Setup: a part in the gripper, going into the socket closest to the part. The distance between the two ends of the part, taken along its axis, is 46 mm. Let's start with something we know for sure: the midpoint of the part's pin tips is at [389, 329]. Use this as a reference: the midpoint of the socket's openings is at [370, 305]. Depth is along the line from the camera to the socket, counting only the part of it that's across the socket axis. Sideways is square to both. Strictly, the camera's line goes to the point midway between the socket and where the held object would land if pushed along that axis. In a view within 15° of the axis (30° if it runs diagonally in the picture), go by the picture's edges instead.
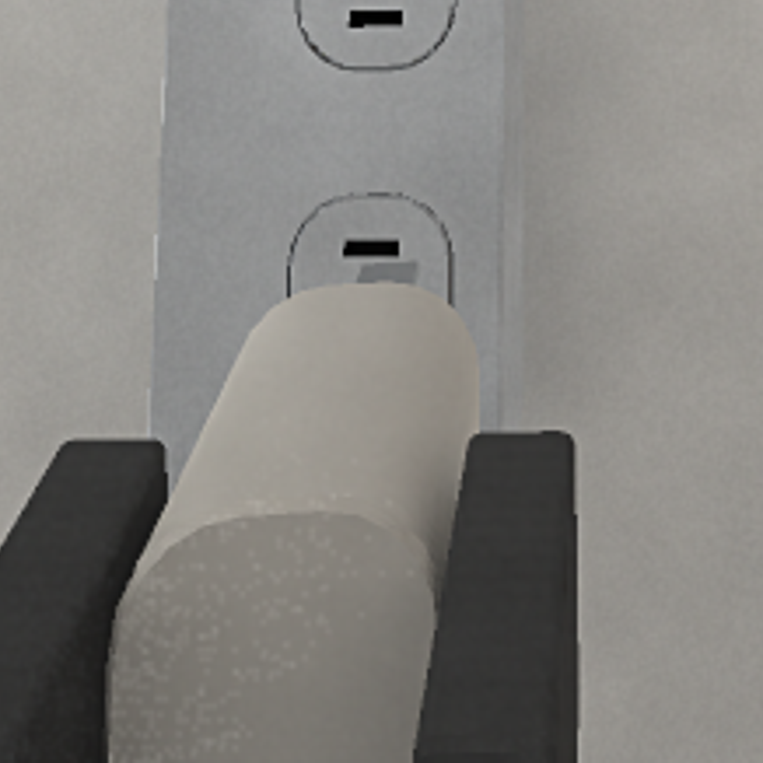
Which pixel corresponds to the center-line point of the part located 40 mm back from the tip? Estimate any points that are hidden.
[297, 661]
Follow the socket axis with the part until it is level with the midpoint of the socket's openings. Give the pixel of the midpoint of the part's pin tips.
[406, 283]
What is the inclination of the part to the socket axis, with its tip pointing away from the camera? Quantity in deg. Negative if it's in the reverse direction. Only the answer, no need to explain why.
2.2
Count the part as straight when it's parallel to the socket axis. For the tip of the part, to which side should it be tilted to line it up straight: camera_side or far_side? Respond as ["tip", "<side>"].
["tip", "camera_side"]
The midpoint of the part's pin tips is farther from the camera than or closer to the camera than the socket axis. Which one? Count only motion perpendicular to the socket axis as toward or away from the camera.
Closer
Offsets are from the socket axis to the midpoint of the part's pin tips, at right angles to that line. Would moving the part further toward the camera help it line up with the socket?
No
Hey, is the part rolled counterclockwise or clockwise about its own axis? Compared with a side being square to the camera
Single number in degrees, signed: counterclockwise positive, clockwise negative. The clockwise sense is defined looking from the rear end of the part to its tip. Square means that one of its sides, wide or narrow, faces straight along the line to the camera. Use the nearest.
15.8
